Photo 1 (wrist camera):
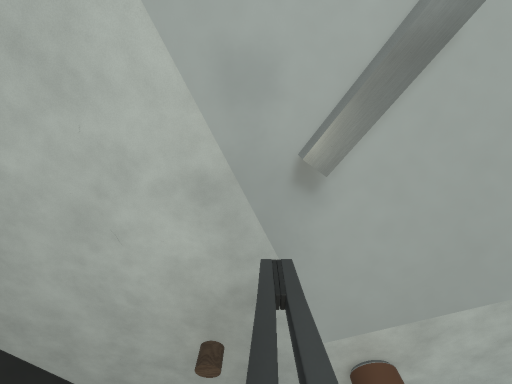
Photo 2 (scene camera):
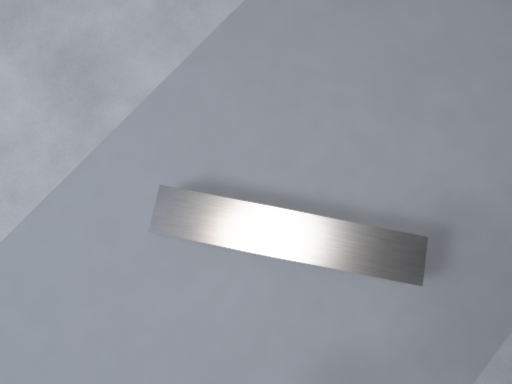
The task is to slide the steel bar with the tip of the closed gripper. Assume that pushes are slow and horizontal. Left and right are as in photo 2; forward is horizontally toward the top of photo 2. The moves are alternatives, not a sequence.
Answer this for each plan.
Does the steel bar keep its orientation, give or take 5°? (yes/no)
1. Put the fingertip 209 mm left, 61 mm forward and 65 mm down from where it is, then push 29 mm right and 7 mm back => yes
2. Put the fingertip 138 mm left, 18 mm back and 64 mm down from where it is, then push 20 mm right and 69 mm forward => no
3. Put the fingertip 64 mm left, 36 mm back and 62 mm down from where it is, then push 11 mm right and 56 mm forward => no
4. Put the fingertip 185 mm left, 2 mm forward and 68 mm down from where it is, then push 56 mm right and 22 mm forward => no
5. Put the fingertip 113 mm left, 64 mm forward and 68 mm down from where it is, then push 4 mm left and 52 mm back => no
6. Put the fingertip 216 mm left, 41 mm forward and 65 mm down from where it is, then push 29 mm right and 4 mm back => yes
